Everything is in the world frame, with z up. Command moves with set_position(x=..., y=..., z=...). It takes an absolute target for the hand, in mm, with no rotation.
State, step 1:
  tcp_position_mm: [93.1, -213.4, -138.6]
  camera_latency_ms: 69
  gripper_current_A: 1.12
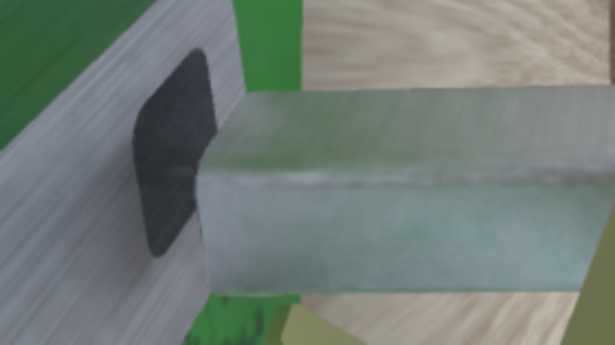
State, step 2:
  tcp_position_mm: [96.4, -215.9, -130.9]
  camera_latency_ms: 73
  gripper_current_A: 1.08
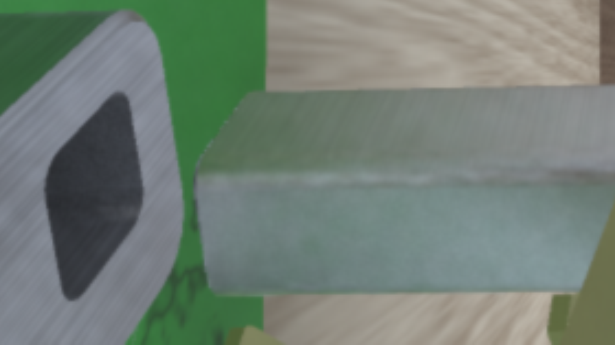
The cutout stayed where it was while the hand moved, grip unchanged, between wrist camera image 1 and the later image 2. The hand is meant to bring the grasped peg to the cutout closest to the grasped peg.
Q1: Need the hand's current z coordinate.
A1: -130.9
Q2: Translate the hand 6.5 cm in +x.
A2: set_position(x=161.4, y=-215.9, z=-130.9)
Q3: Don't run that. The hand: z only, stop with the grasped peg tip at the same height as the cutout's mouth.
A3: set_position(x=96.4, y=-215.9, z=-142.1)
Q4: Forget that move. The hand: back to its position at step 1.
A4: set_position(x=93.1, y=-213.4, z=-138.6)
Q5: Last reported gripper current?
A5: 1.08 A
